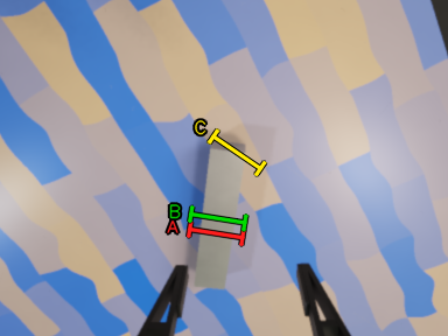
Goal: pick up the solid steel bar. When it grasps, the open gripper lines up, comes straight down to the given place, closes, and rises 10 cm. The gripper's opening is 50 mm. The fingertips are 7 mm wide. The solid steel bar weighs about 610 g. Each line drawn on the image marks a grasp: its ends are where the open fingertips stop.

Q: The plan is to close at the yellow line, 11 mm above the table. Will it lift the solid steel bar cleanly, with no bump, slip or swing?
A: No.
